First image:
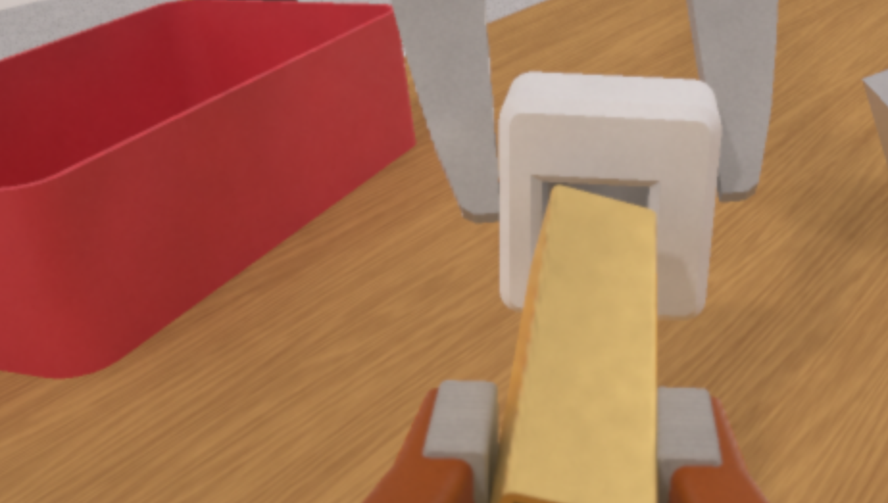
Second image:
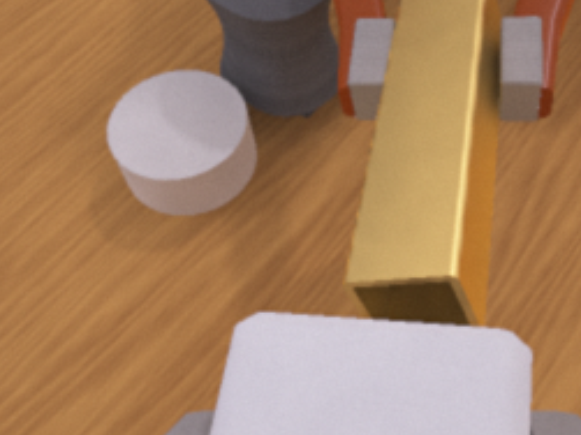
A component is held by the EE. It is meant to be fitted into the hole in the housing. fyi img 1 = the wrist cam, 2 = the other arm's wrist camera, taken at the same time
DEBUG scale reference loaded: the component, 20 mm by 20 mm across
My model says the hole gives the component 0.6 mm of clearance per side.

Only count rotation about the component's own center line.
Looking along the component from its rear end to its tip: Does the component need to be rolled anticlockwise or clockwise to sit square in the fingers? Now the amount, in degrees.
anticlockwise, 13°
